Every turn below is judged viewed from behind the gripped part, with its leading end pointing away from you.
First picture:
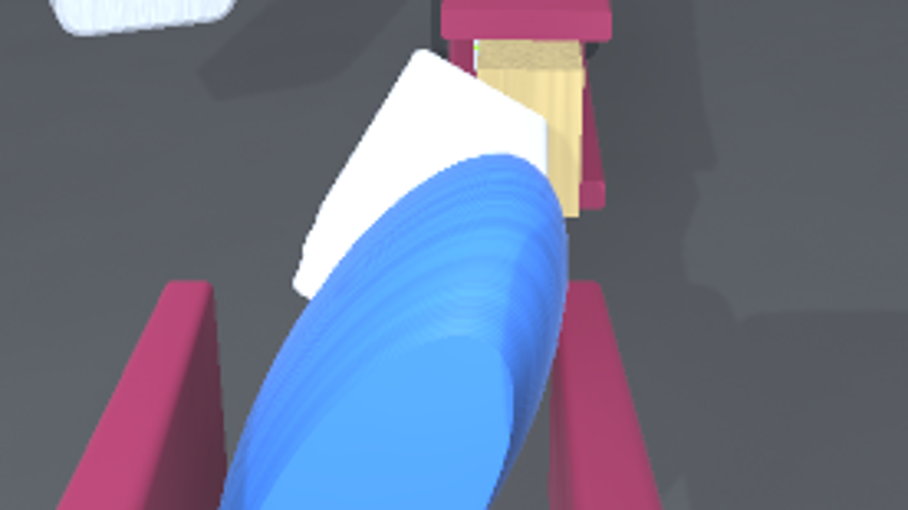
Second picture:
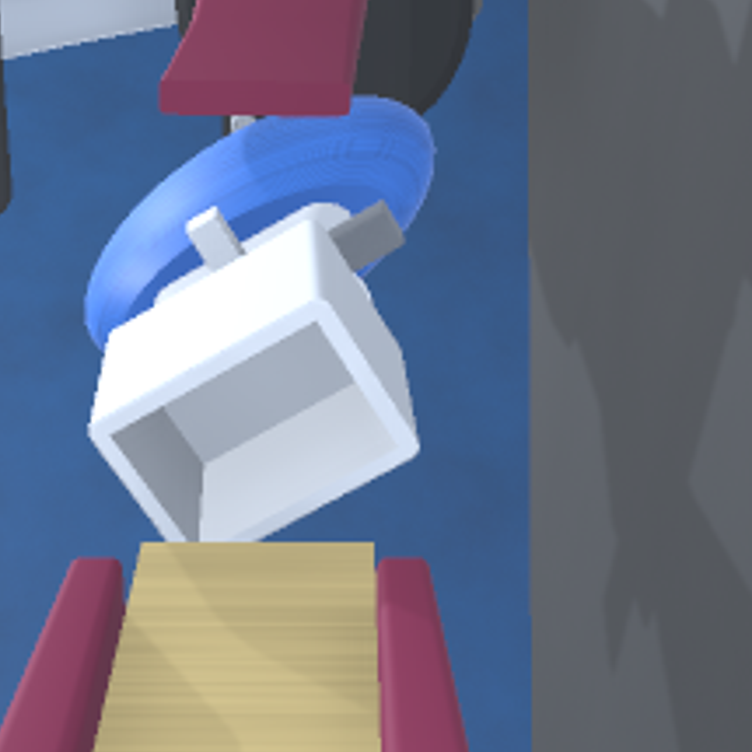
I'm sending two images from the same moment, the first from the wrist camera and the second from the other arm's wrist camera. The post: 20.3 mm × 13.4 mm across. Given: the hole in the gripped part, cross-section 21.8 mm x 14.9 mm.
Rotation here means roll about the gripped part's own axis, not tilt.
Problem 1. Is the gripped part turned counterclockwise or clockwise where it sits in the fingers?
clockwise
